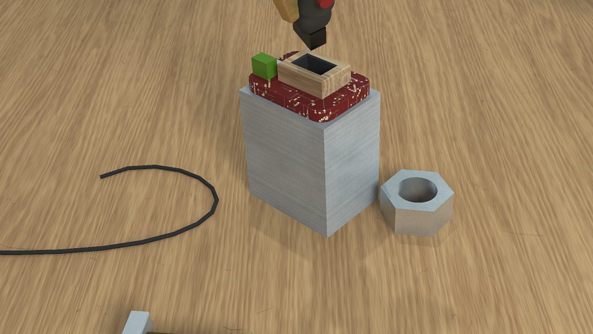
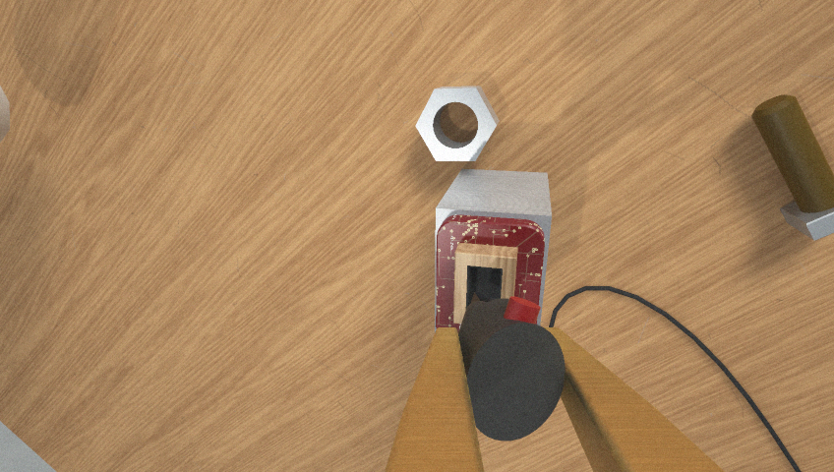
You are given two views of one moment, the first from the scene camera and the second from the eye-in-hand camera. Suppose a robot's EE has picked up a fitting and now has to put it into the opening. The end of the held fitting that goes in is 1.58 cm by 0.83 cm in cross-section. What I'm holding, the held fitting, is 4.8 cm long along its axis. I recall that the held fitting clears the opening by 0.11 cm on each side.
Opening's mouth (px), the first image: [313, 64]
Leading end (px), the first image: [309, 37]
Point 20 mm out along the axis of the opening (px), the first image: [312, 25]
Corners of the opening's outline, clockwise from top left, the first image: [292, 62], [307, 54], [335, 65], [320, 74]
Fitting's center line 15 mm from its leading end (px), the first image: [308, 14]
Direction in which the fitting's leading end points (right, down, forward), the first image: [0.04, 0.53, 0.85]
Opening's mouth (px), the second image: [483, 292]
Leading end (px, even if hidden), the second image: [478, 317]
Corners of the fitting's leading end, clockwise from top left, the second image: [474, 292], [497, 299], [482, 342], [459, 335]
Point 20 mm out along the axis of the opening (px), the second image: [476, 322]
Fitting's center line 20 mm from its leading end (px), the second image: [490, 338]
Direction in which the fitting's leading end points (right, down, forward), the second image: [-0.03, -0.12, 0.99]
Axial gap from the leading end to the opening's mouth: 13.4 mm
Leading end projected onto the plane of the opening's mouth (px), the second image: [483, 297]
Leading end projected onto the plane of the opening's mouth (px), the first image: [310, 62]
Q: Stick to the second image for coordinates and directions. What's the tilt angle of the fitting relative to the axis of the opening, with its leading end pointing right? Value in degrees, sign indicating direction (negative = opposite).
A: -13
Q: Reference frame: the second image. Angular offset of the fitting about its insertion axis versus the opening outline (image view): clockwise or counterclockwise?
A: clockwise
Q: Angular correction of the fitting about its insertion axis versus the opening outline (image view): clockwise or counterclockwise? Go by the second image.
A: counterclockwise
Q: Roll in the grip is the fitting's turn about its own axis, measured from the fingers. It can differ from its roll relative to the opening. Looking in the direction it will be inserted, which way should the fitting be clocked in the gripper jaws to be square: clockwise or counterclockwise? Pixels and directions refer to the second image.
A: Counterclockwise
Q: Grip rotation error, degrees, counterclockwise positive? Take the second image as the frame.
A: -17°
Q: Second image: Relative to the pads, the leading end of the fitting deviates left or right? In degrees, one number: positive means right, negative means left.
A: -2
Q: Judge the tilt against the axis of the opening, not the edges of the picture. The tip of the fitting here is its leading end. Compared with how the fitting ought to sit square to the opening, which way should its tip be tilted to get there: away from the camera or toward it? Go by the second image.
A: Toward it
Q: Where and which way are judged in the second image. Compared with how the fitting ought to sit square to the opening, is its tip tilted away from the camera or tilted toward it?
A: Away from the camera
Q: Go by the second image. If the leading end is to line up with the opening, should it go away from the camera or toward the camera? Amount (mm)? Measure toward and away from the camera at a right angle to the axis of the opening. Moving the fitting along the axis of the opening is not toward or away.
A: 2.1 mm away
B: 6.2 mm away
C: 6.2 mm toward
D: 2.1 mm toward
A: D
